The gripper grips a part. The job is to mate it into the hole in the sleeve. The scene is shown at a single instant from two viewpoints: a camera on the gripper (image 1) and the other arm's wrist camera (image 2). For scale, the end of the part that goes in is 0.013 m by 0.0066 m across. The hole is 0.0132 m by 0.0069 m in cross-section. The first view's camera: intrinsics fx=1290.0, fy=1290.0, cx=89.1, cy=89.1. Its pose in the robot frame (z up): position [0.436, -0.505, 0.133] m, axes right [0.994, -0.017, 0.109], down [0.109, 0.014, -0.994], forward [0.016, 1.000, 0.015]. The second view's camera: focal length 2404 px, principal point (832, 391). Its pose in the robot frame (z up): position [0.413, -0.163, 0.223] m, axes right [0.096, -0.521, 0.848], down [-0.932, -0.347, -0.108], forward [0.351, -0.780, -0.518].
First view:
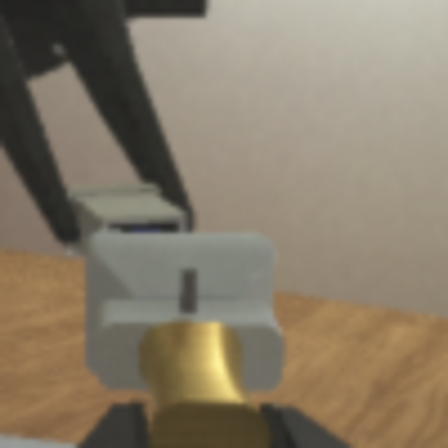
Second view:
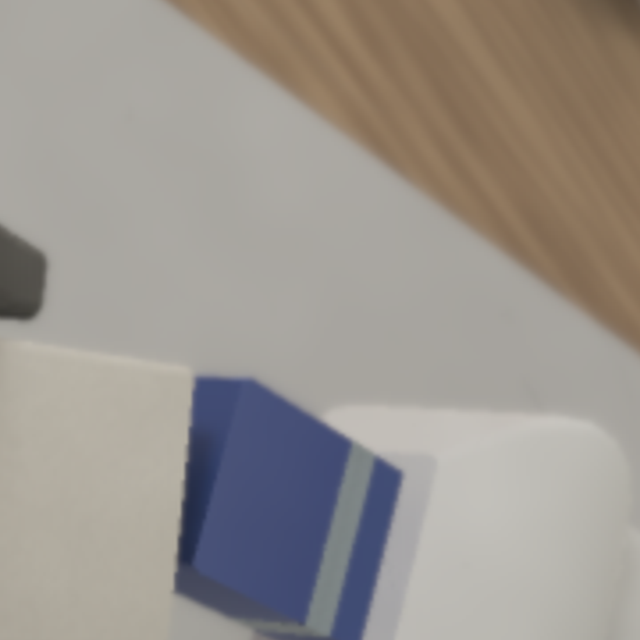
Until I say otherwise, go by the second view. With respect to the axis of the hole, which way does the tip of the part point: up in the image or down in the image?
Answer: up

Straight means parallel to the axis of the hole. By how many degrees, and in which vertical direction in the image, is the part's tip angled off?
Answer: 15° up

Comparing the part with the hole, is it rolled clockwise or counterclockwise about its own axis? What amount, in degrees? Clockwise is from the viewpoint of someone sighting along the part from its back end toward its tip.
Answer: 0 degrees

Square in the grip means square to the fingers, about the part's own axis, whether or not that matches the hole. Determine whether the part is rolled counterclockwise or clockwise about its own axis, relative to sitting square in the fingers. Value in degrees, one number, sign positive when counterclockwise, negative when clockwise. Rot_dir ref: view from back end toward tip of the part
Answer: 0

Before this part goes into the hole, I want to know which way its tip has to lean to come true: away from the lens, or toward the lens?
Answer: Away from the lens

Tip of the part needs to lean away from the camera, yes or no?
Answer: Yes

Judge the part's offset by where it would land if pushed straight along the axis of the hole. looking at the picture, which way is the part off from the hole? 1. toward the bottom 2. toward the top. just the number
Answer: 2

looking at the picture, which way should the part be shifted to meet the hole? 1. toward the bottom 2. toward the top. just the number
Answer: 1
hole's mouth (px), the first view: (144, 243)
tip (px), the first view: (166, 248)
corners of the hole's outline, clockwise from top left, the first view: (111, 227), (177, 224), (177, 258), (111, 263)
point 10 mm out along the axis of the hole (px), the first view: (161, 255)
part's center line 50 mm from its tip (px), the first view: (186, 340)
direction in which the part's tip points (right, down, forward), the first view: [0.00, -0.16, 0.99]
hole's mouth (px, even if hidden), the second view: (116, 504)
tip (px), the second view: (178, 467)
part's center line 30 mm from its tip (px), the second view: (423, 601)
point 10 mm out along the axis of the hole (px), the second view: (225, 513)
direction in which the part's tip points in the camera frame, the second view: [-0.37, -0.36, -0.86]
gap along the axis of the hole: 5 mm
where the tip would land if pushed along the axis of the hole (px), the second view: (122, 462)
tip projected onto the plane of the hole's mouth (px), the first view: (157, 242)
